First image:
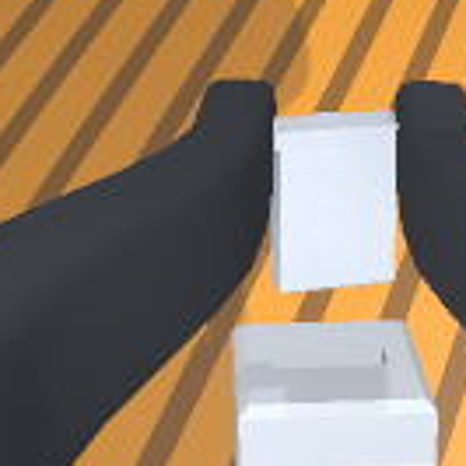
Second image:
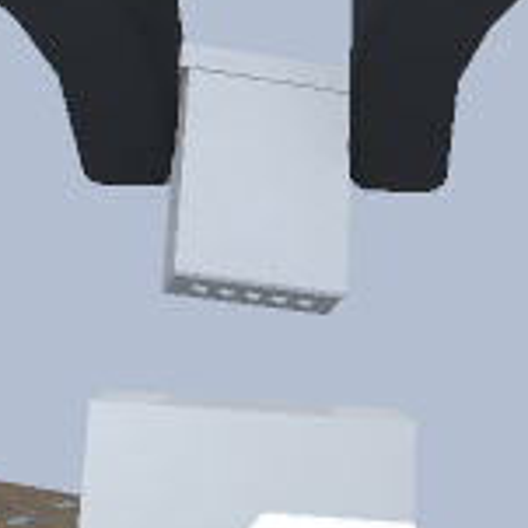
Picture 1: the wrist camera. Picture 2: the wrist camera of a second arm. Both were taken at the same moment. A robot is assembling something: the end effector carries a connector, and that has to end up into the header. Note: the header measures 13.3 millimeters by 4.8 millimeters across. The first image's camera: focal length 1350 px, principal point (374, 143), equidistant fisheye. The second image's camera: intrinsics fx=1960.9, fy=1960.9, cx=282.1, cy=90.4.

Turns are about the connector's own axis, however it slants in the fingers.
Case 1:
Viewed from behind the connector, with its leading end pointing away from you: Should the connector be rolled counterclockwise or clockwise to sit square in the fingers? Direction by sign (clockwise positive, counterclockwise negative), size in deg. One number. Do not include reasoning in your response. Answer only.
16.4
